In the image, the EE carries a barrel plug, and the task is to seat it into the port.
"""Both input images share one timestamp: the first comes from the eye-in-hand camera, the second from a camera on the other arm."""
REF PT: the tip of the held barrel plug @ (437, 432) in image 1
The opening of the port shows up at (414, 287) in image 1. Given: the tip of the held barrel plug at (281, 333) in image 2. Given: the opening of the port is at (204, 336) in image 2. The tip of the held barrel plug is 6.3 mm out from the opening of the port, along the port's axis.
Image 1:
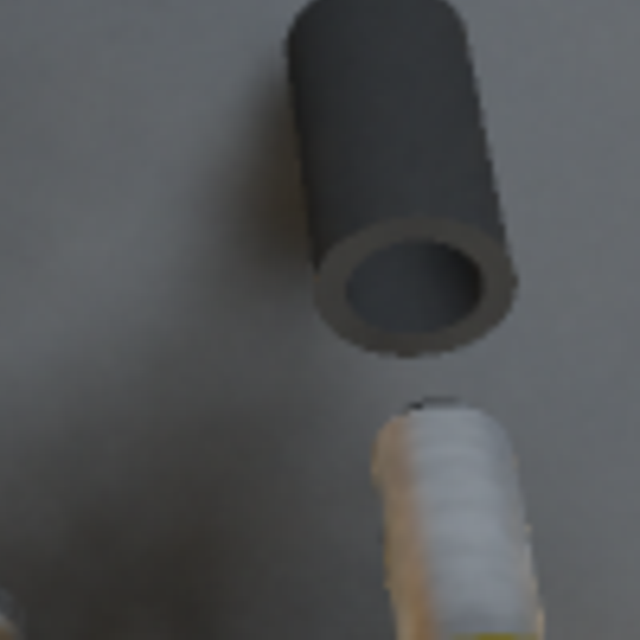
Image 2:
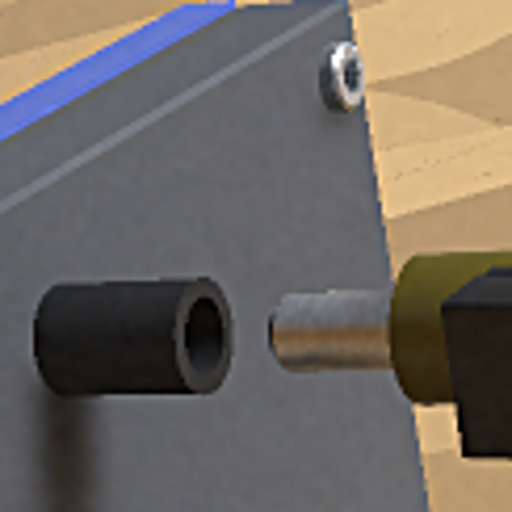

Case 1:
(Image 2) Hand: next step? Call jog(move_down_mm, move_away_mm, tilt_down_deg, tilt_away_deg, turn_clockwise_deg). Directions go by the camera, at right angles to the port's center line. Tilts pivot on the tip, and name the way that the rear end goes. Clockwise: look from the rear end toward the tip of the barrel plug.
jog(0.0, 0.0, 0, 0, 0)
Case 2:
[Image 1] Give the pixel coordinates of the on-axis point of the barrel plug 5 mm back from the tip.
(458, 559)
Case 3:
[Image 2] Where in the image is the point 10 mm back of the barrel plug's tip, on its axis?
(408, 330)
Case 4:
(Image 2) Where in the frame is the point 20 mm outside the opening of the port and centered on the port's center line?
(457, 329)
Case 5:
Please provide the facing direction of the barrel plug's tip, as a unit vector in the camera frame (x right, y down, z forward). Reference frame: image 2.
[-0.85, -0.06, 0.52]
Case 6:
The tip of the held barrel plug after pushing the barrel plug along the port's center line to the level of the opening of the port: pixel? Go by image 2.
(203, 335)
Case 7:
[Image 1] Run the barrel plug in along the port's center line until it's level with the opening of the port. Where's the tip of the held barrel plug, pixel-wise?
(414, 286)
